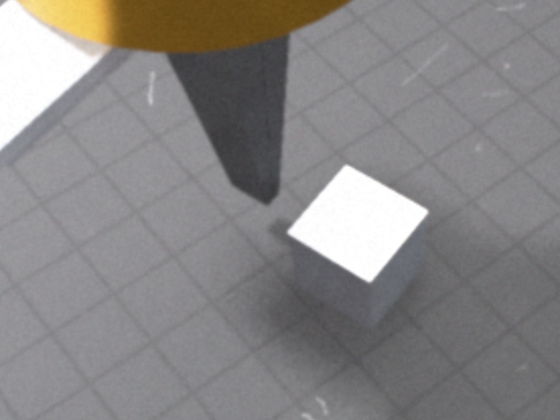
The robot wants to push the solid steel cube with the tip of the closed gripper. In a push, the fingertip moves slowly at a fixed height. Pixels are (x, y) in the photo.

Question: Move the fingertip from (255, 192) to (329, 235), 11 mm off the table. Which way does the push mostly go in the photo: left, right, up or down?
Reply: right

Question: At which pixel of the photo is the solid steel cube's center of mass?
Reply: (359, 248)

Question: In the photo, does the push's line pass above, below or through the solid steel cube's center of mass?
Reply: Through it

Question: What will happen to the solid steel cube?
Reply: It slides along with almost no turn.
